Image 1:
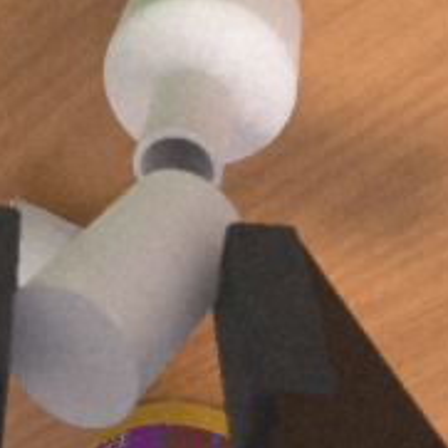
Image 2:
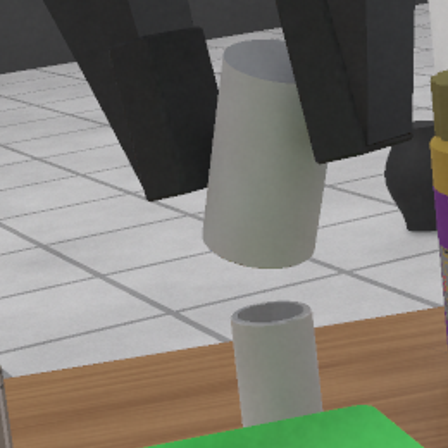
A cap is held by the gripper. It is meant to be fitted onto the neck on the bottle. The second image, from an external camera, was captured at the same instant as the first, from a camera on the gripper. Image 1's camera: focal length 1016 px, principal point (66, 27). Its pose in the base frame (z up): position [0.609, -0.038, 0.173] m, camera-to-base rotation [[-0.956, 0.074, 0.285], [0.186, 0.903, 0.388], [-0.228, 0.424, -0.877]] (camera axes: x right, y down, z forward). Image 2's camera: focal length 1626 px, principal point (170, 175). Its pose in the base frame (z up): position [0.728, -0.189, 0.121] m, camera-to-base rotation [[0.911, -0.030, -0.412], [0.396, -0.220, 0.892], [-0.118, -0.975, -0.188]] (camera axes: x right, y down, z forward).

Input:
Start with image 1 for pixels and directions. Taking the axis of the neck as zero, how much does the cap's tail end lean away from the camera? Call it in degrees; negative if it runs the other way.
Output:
-3
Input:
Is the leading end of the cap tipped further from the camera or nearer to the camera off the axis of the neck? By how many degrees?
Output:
further, 3°
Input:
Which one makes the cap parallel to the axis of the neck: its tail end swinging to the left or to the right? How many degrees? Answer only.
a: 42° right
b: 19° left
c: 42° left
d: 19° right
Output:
d
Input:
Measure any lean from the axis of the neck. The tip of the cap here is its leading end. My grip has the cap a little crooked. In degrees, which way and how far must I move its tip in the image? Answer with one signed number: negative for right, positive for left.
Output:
19°
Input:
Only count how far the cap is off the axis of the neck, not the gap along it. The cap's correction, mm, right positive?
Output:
-2.9 mm
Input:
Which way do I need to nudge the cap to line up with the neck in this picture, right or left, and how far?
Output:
Left, 2.9 mm
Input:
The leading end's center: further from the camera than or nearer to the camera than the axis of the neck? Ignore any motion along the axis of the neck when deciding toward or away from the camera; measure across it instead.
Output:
further
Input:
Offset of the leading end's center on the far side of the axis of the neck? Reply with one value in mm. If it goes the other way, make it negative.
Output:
+2.2
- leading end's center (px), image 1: (184, 229)
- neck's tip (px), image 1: (177, 168)
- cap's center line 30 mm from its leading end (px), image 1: (69, 353)
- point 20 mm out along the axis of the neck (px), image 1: (155, 255)
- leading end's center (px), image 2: (258, 242)
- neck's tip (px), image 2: (270, 312)
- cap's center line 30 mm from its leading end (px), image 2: (282, 65)
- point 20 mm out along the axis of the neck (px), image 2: (257, 187)
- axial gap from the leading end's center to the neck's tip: 10.5 mm
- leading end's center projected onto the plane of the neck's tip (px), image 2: (265, 306)
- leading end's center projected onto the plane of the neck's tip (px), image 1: (194, 186)
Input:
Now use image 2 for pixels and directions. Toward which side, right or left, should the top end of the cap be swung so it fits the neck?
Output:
left
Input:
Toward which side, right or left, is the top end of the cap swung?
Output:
right
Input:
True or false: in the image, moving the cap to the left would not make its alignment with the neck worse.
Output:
False
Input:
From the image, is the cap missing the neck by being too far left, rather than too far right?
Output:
Yes
